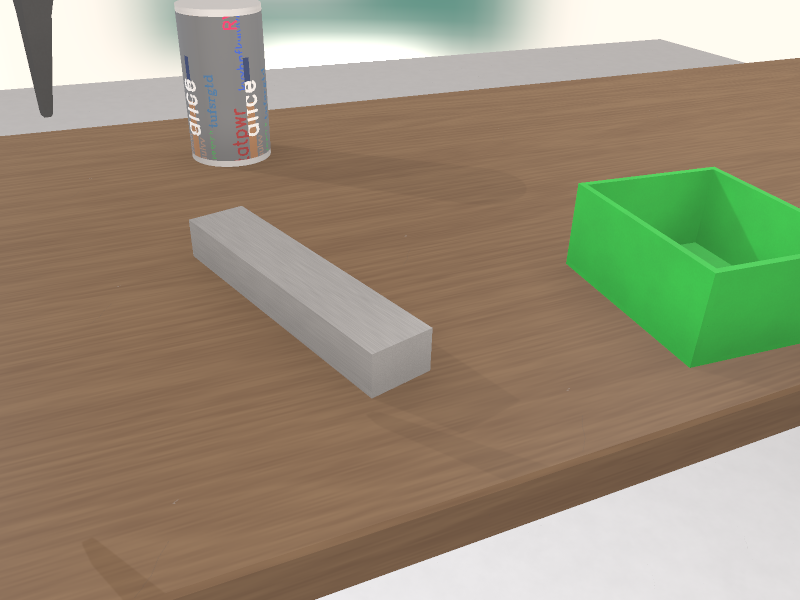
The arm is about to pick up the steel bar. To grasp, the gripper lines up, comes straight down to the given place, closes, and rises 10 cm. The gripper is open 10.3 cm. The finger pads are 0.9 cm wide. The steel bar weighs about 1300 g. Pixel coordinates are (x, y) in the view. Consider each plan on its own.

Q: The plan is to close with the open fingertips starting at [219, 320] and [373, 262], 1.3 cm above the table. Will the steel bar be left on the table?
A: No

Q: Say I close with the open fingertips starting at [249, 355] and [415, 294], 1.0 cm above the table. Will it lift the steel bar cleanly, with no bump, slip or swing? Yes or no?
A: No

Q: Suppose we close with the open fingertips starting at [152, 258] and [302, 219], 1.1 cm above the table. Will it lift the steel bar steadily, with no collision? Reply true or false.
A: false
